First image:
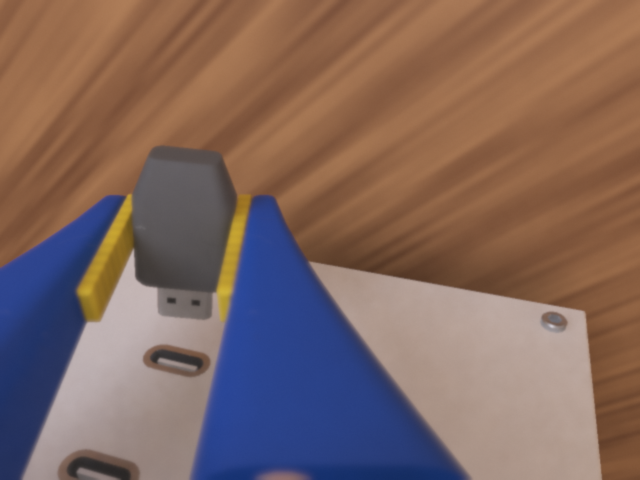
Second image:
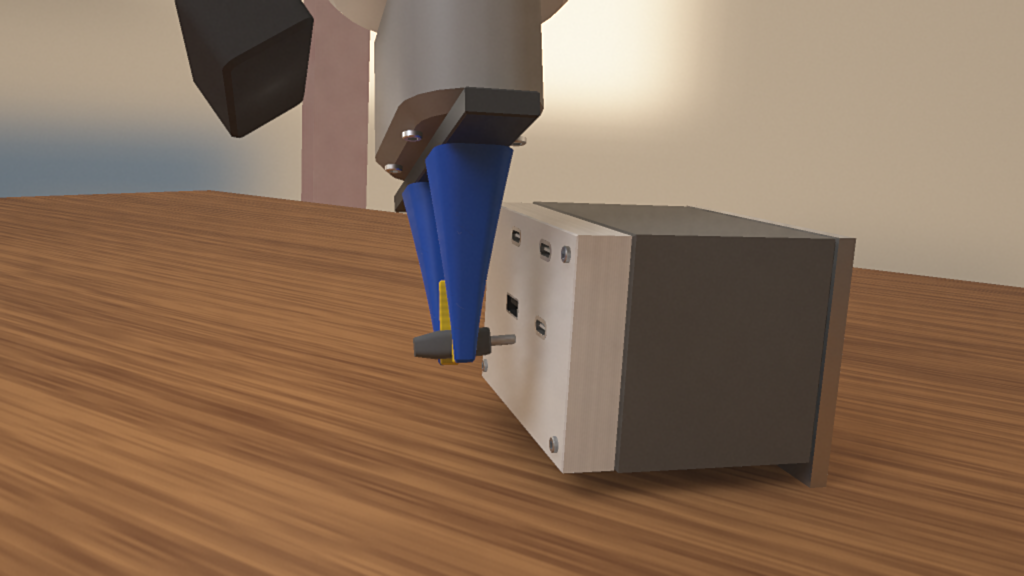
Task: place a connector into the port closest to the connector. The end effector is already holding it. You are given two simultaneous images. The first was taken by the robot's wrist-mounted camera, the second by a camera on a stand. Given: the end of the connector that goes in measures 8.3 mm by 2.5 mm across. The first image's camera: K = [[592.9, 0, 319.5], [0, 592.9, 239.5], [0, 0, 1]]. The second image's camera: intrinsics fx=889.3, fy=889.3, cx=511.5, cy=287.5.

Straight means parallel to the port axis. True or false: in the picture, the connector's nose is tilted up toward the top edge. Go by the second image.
True
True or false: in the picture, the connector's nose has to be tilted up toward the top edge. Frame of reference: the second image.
False
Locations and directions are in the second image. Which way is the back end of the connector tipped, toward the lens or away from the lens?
Away from the lens
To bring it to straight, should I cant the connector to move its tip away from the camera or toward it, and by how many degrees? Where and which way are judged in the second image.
Tip away from the camera, 7°
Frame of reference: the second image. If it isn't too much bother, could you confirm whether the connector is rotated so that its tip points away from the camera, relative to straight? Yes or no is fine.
No
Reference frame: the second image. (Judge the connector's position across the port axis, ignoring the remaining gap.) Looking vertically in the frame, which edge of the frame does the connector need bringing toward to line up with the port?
The top edge
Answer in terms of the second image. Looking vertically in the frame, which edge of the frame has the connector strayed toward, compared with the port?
The bottom edge
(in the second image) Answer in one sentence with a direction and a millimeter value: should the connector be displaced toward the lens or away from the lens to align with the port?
It should be displaced 1.5 mm toward the lens.
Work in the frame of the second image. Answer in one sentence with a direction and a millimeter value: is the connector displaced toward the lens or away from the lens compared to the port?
It is displaced 1.5 mm away from the lens.
